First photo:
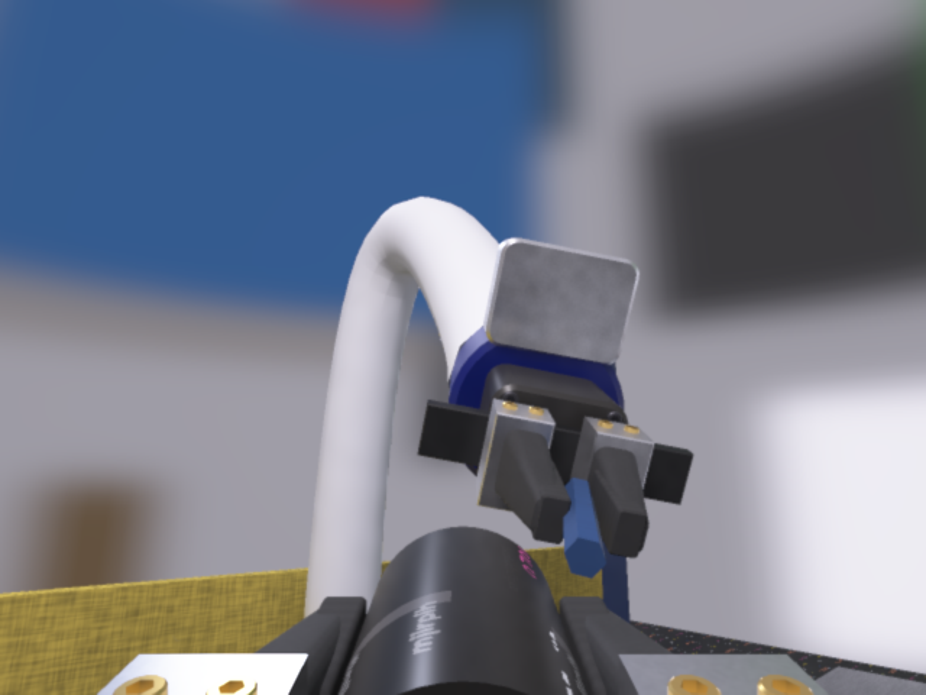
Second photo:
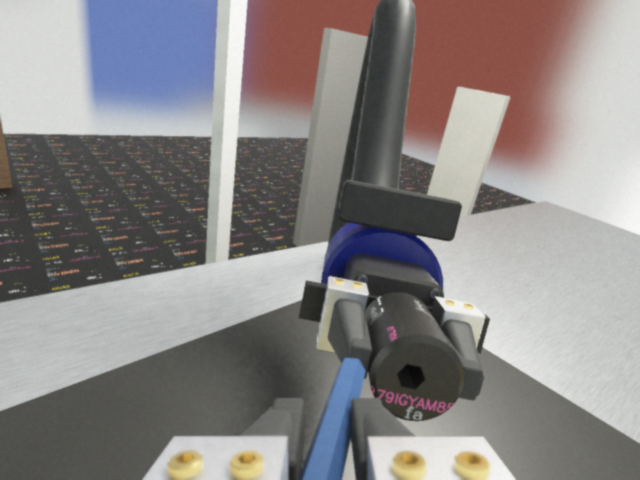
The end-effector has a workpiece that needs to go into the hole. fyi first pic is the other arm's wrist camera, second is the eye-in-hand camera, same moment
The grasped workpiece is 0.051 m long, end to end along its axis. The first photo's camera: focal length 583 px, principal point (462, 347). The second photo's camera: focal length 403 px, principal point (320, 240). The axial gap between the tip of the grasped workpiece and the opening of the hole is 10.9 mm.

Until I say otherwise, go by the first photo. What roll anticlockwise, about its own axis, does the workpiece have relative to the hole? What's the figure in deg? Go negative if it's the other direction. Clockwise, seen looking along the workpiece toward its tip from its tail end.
+11

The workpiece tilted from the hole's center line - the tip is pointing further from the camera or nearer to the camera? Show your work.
Tip at (585, 558)
50 mm back along its center line: (577, 492)
If it were straight, that would be at (546, 492)
The difference has a component of 9.1 px further from the camera
At about 3.67 px/mm, that's 9.1 / 3.67 = 2.5 mm
Its tail end leans asin(2.5 / 50) = 3° that way, so its tip points nearer to the camera
Final answer: nearer
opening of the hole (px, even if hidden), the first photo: (477, 605)
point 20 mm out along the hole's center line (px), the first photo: (475, 562)
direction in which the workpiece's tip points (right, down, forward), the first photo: [-0.17, 0.00, -0.99]
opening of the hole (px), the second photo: (411, 376)
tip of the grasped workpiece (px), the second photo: (351, 369)
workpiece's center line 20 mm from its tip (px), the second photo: (341, 406)
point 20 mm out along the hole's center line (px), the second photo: (424, 414)
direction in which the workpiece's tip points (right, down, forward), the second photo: [0.21, -0.14, 0.97]
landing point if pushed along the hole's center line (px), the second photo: (350, 352)
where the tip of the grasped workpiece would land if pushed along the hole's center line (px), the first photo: (598, 581)
